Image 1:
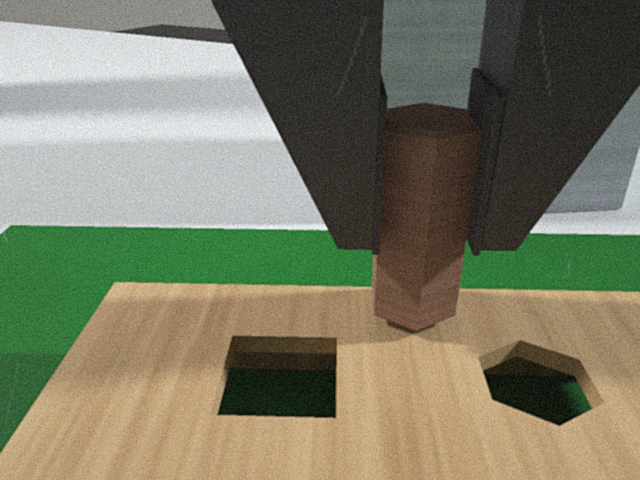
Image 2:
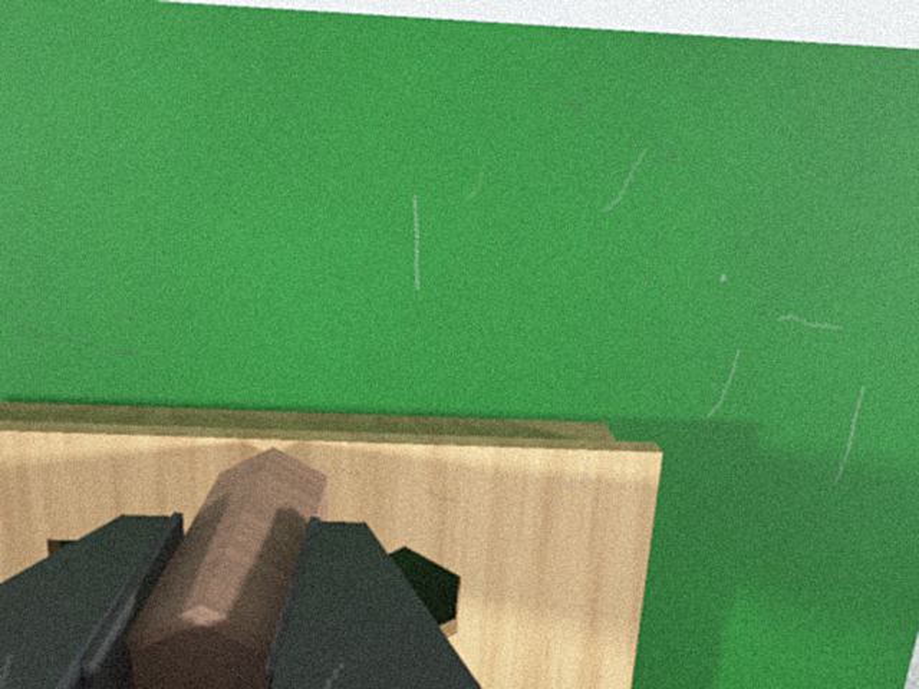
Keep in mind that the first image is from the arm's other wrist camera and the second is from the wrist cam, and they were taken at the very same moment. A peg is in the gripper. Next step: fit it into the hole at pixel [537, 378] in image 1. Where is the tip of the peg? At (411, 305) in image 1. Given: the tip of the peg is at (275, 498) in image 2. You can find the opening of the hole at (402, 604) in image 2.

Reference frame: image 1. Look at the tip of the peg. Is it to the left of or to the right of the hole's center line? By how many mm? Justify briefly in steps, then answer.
Tip at (411, 305), hole at (537, 378)
Gap along the axis ≈ 1.2 mm
Pushed straight in, it lands at (410, 311)
Its miss has a component of 135.4 px to the left
Scale that way ≈ 7.18 px/mm
Offset = 135.4 / 7.18 = 18.9 mm
Answer: left, 18.9 mm
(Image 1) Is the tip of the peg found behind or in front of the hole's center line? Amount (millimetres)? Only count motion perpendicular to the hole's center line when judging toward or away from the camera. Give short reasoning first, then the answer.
Image 1: tip at (411, 305), hole at (537, 378)
Image 2: tip at (275, 498), hole at (402, 604)
Let g be the gap along the axis, d the offset away from image 1's camera, and s the offset to the right in image 1
s ≈ -18.9 mm
In image 1 it looks 5.0 mm out along the axis: 0.77 g + 0.63 d + 0.1 s = 5.0
In image 2 it looks -11.3 mm out along the axis: 0.57 g - 0.79 d + 0.24 s = -11.3
Solving: g = 1.2 mm, d = 9.4 mm
Answer: behind, 9.4 mm
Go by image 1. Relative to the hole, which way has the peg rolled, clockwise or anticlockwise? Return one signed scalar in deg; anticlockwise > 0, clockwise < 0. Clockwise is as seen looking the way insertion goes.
0
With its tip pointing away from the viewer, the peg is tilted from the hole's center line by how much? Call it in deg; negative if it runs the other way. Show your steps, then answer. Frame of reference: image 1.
If it were straight, the peg would be seen about 55° from end-on
It's seen about 53° from end-on
Its back end leans 55 - 53 = 2° toward the viewer, so its tip points away from the viewer
Answer: +2
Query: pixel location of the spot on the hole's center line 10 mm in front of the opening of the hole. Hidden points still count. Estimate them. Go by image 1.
(553, 318)
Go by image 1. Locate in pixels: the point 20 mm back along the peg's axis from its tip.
(422, 189)
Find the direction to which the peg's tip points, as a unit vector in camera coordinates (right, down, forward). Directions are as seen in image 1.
[0.01, 0.86, 0.50]
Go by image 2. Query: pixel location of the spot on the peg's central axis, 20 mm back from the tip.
(233, 605)
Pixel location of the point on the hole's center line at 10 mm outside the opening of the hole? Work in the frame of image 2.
(400, 657)
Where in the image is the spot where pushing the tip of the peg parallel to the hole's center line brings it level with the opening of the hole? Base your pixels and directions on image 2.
(277, 493)
